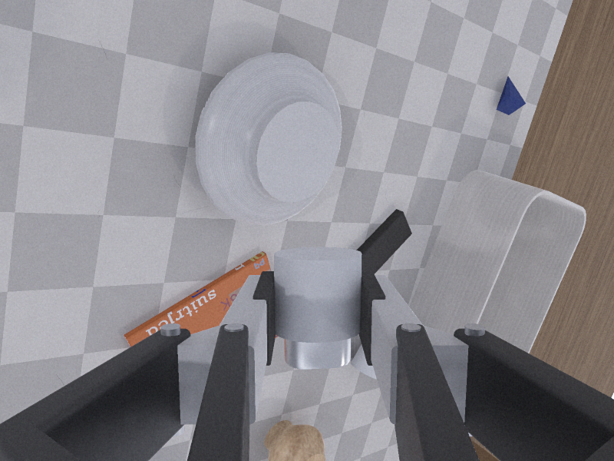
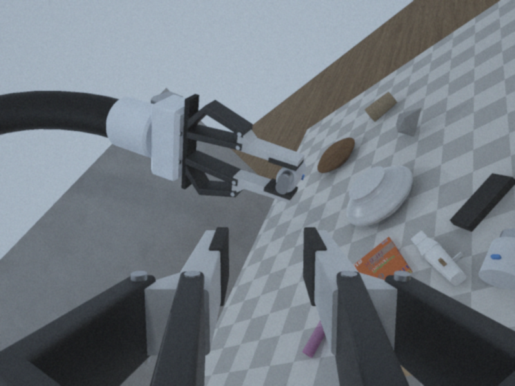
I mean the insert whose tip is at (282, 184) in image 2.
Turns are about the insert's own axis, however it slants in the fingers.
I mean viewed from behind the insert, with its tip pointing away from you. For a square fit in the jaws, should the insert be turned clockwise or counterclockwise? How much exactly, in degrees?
5 degrees clockwise
